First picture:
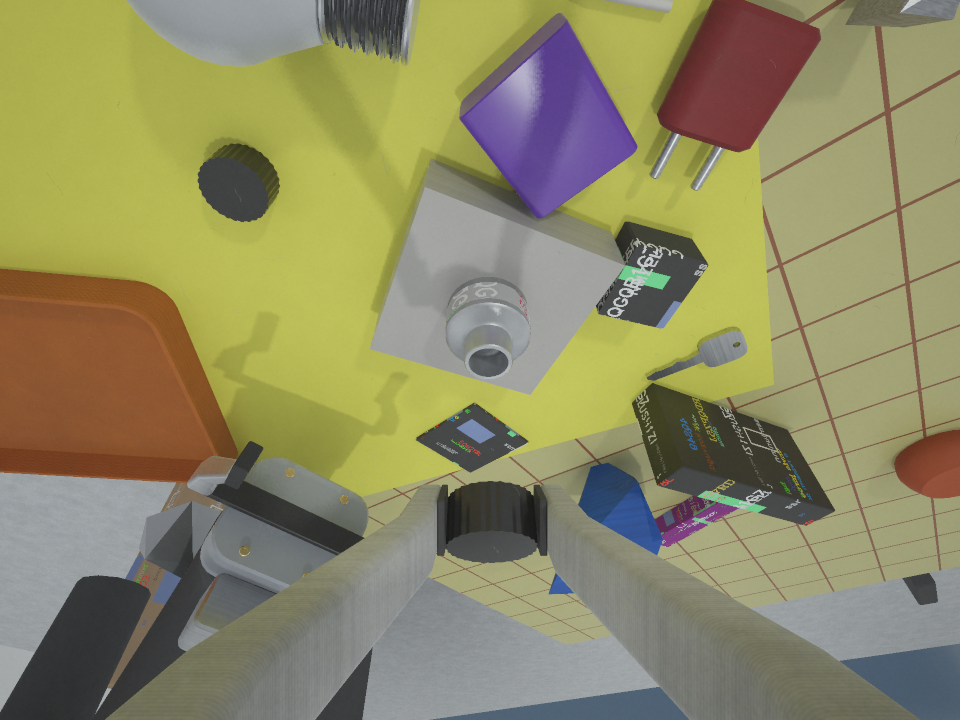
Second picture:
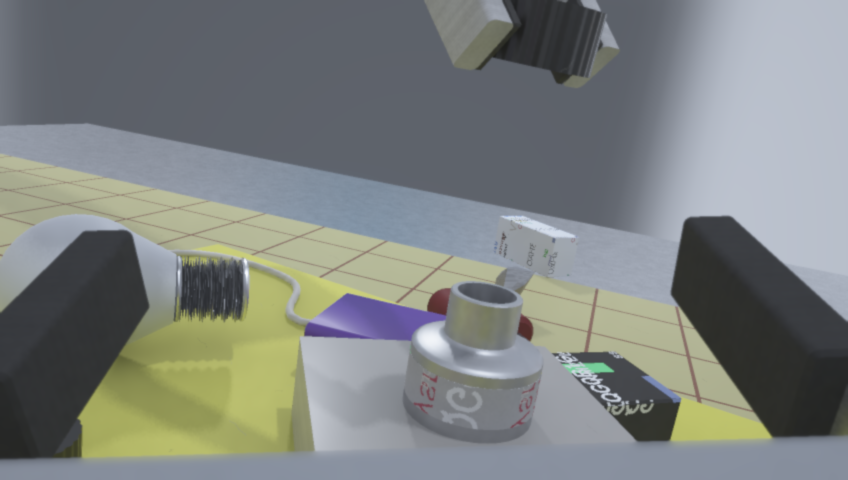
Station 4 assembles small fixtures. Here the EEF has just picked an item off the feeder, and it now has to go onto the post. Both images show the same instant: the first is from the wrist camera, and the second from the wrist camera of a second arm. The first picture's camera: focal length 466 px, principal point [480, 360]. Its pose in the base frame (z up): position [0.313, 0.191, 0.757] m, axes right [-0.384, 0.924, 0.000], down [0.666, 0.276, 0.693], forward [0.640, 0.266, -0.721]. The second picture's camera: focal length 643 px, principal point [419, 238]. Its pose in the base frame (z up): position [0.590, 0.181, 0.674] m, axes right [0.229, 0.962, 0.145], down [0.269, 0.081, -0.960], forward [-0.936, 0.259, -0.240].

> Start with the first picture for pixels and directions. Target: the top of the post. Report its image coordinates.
[488, 363]
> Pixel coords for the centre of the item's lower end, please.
[490, 500]
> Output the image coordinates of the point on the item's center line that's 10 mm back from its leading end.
[491, 532]
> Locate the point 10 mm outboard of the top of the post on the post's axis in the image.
[488, 380]
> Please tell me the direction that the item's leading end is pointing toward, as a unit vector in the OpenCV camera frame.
[0.00, -0.76, 0.66]
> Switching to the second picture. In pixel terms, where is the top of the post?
[487, 292]
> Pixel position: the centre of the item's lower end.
[534, 66]
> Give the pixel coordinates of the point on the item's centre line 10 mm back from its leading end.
[545, 24]
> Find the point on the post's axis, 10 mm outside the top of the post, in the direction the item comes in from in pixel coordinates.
[493, 257]
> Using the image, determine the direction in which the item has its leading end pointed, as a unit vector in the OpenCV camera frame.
[-0.20, 0.93, 0.30]
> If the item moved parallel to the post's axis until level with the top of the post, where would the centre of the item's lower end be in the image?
[492, 295]
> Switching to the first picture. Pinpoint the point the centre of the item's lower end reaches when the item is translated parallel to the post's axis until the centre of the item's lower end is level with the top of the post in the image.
[488, 366]
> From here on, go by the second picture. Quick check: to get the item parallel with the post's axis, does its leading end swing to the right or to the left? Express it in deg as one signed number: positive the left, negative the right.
-4
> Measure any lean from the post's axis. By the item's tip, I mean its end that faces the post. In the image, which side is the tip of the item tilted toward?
Left
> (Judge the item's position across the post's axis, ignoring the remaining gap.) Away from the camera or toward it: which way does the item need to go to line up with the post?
away
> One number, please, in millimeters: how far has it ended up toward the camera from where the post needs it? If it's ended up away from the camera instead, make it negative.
+2 mm
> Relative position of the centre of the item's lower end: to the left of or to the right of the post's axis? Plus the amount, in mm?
right, 1 mm
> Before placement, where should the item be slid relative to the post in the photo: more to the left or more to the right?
It should be slid more to the left.
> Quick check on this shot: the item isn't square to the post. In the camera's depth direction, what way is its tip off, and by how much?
Away from the camera, 3°
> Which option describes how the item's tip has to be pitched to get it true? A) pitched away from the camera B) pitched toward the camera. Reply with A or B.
B
